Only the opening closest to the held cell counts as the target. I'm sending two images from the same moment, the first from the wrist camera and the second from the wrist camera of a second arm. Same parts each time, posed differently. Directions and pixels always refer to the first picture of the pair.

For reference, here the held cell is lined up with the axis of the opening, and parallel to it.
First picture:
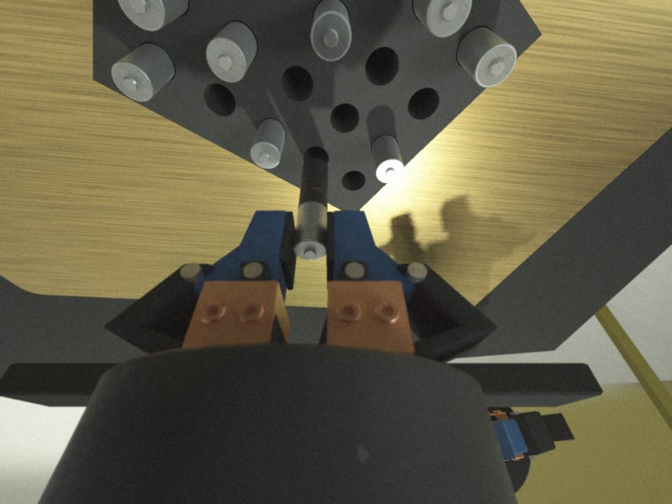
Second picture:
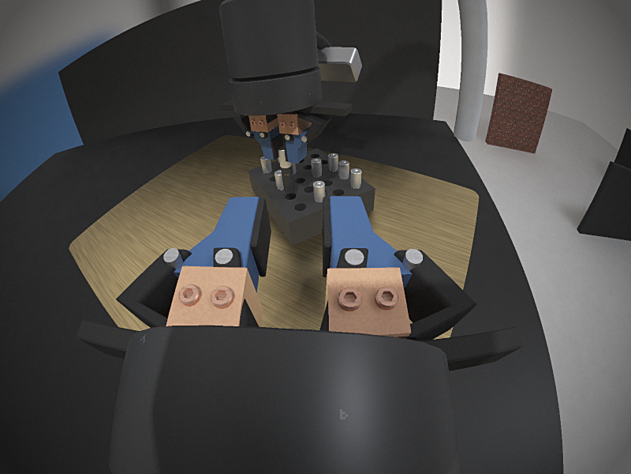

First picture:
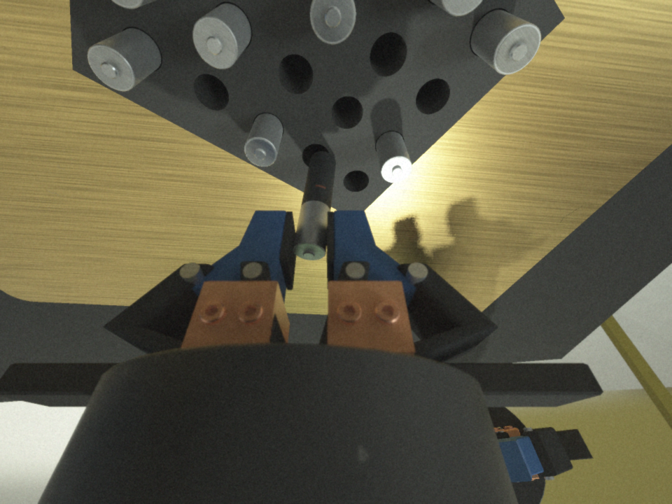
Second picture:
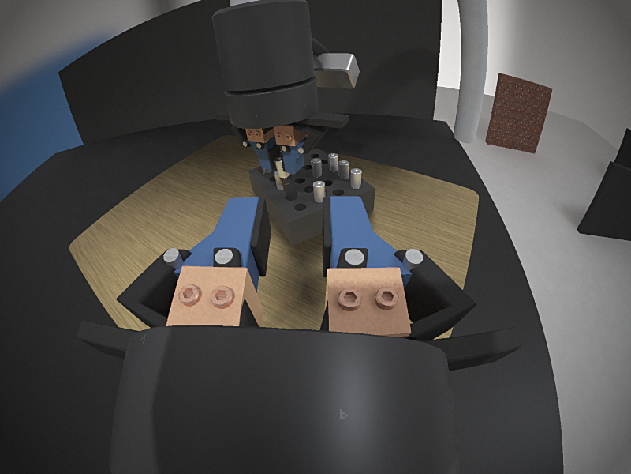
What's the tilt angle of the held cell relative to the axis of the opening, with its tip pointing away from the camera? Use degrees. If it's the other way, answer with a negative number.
-7
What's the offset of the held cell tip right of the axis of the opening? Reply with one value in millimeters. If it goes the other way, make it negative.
3.0
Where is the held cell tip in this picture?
(323, 161)

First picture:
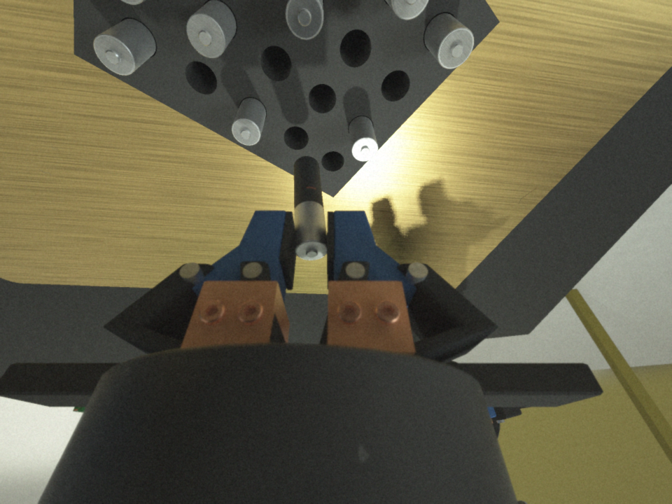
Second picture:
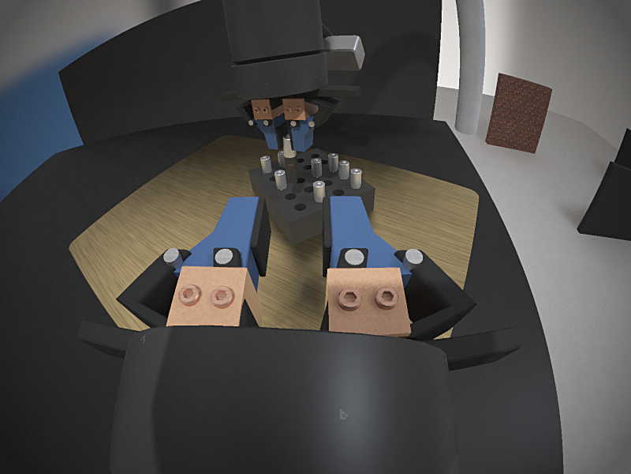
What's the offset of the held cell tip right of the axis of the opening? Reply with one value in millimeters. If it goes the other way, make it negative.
5.2
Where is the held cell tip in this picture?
(306, 166)

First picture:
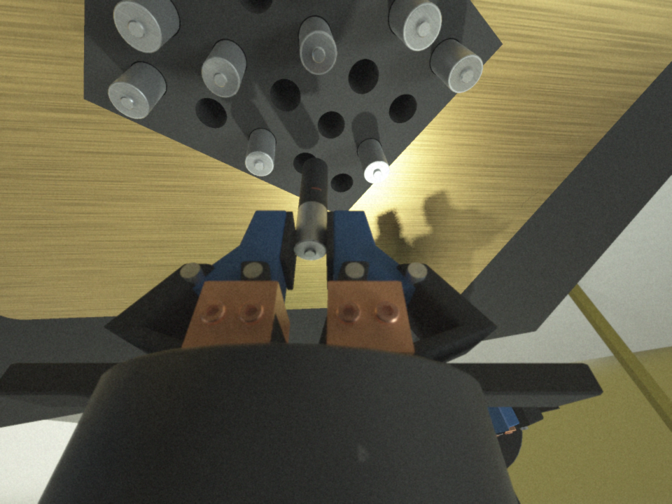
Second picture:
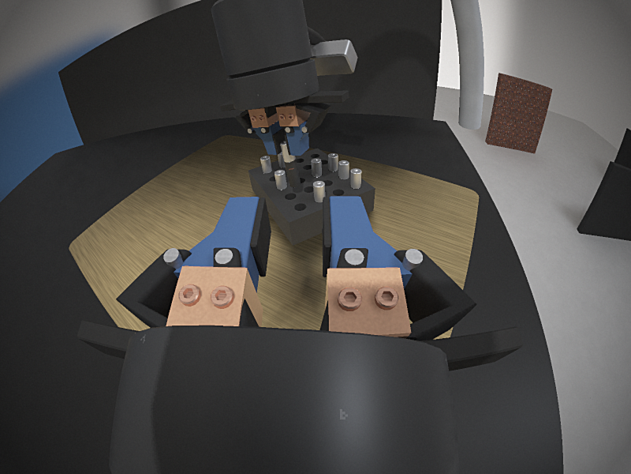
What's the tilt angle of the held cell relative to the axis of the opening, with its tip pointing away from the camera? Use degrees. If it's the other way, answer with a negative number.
0
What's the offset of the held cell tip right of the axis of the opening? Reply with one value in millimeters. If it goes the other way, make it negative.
4.1
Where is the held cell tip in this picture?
(315, 168)

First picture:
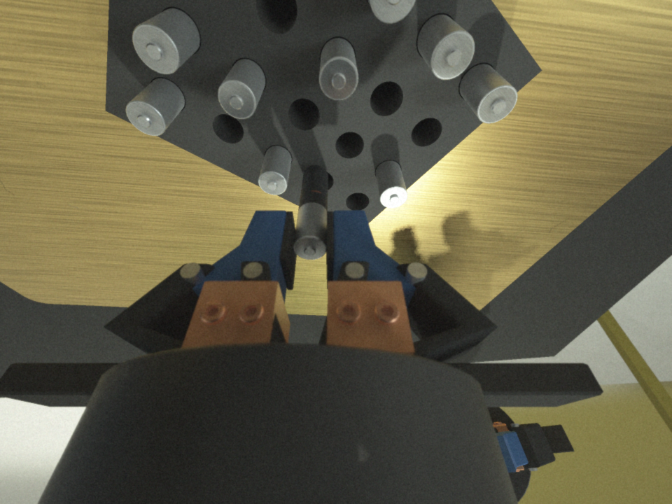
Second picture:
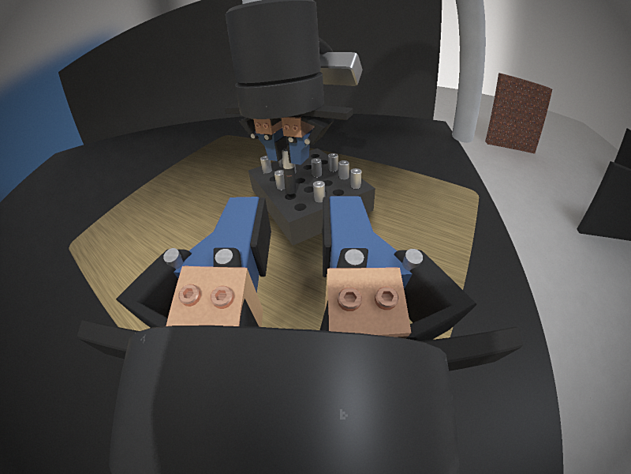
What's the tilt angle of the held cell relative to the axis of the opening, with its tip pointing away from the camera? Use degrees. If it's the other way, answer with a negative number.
6
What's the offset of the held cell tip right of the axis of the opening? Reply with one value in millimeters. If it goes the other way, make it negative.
-2.4
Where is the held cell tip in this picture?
(315, 176)
